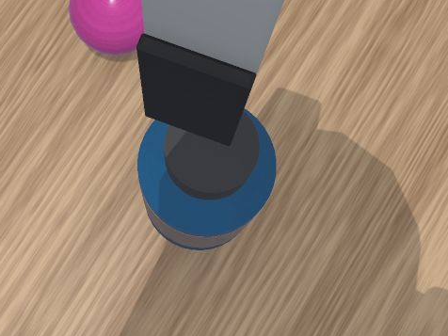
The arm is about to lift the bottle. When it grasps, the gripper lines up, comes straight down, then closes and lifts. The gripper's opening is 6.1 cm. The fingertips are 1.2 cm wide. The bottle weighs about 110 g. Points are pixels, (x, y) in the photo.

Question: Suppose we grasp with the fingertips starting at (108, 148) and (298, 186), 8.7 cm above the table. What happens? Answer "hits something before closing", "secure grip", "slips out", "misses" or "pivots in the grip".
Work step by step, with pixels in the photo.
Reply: Way in: clear.
The fingers overlap it by 2.0 cm from their tips.
Width at the pads: 2.9 cm
Once gripped, the pads press on it about 30° from head-on.
Weight: about 110 g
Center of mass: (203, 178), 0.3 cm horizontally from the middle of where it's gripped
The pads can hold that.
Answer: secure grip
